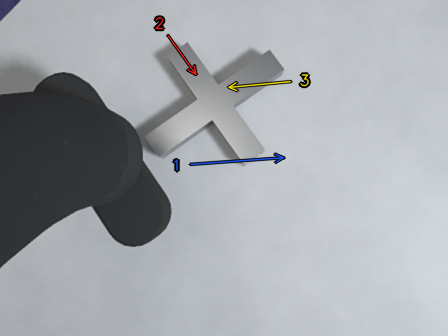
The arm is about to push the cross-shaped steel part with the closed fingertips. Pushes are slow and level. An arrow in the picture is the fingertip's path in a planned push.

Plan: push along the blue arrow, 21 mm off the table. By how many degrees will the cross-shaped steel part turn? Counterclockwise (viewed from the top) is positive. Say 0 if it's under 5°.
18
